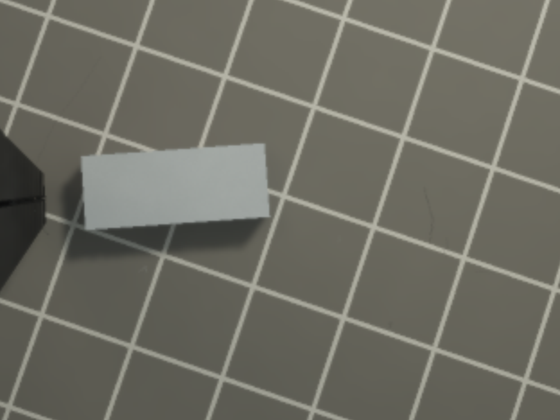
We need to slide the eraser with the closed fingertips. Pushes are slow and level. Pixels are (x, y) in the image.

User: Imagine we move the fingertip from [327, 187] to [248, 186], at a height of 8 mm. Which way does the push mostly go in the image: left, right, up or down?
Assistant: left

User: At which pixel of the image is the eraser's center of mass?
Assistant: [176, 186]

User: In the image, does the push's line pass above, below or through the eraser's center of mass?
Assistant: Through it

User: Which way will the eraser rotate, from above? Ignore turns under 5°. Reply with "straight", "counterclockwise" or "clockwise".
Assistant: straight
